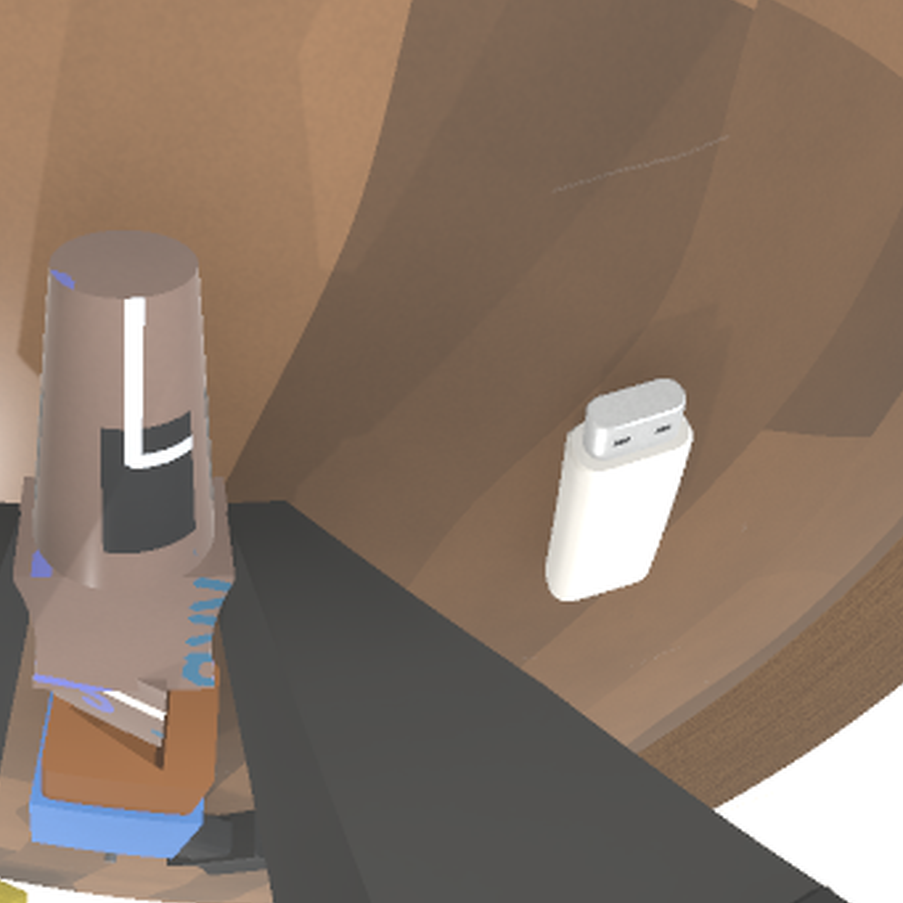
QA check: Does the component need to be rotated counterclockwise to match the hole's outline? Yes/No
No

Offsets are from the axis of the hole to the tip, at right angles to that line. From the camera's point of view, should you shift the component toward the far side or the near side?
The far side

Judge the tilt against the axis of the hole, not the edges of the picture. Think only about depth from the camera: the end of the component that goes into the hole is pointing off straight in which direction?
Toward the camera

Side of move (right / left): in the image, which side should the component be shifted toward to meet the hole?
Right

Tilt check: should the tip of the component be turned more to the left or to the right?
left
